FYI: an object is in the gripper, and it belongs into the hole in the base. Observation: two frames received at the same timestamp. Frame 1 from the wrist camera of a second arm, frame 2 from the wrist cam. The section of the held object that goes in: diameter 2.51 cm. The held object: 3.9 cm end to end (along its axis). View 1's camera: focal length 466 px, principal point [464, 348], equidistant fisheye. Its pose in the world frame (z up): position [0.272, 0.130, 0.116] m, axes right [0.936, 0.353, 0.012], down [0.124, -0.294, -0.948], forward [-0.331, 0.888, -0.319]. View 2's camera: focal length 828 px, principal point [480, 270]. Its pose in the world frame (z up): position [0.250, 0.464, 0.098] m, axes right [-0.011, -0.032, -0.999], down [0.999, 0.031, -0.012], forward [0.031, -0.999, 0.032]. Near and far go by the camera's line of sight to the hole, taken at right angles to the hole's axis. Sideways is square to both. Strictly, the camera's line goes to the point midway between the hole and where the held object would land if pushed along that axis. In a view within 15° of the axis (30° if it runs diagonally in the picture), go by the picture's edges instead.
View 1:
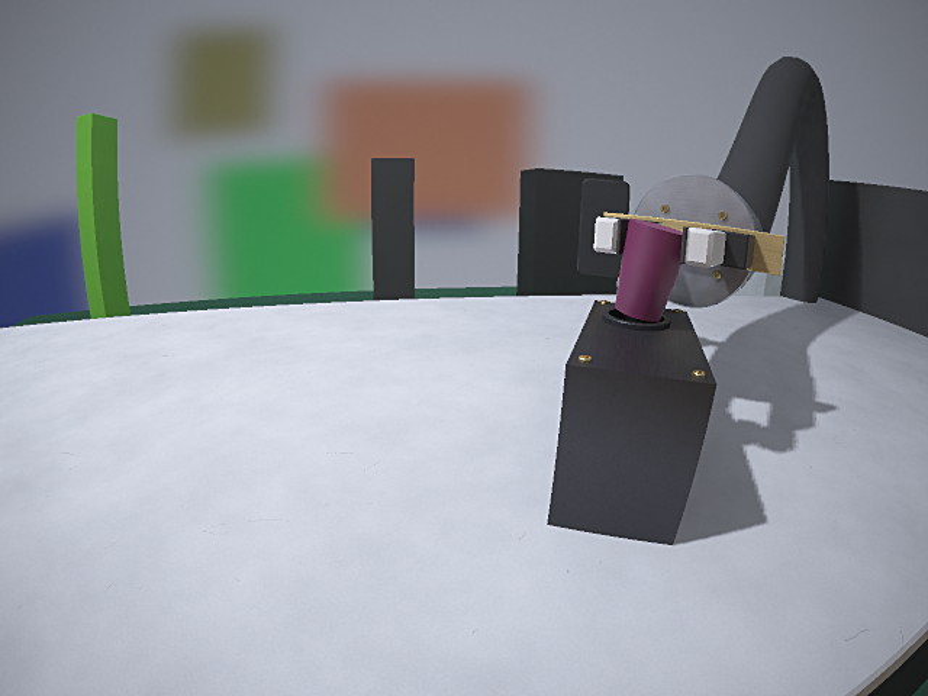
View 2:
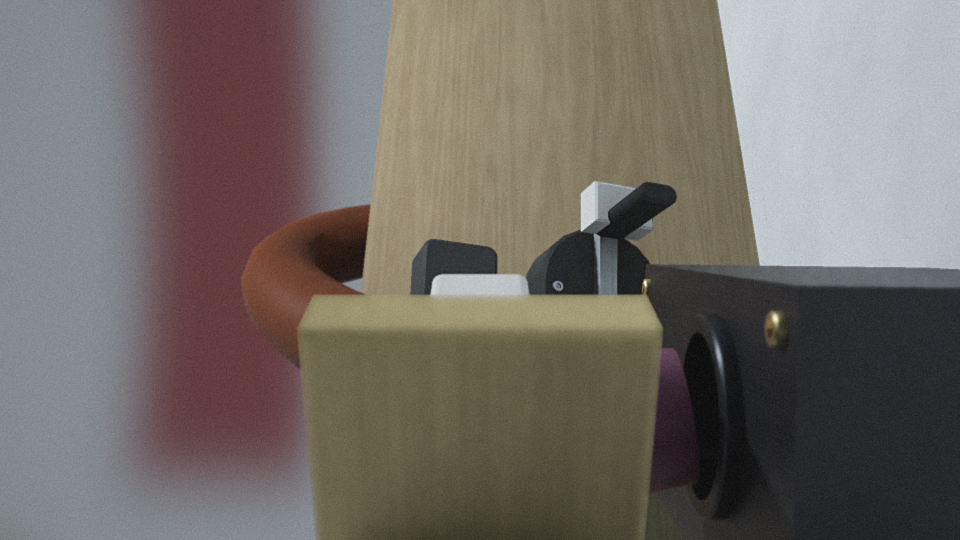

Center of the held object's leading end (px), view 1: [637, 312]

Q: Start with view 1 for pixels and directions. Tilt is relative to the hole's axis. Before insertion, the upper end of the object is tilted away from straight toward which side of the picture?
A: Right

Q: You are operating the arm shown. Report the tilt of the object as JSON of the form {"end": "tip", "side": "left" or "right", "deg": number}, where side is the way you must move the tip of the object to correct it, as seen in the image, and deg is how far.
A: {"end": "tip", "side": "right", "deg": 9}
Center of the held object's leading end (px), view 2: [683, 414]
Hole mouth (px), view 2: [698, 414]
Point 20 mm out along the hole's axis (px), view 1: [641, 270]
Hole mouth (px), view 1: [636, 315]
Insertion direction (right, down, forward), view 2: [1.00, 0.01, -0.03]
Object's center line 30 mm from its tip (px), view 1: [655, 246]
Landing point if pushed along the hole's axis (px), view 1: [637, 316]

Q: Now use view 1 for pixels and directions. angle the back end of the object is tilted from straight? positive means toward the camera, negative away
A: +2°

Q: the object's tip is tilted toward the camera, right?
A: no
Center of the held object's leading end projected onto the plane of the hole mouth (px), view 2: [695, 414]
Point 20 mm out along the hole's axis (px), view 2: [568, 412]
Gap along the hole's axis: 1.9 mm

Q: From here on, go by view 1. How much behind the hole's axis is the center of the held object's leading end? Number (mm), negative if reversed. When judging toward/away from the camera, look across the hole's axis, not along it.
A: -1.7

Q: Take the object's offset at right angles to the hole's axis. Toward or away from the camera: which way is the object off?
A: Toward the camera

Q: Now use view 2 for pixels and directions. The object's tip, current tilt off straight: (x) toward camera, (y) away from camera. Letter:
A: x

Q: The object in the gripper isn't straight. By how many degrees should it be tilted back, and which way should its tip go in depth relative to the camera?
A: 4°, tip away from the camera

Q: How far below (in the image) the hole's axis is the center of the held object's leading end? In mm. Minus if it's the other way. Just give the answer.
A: 0.0
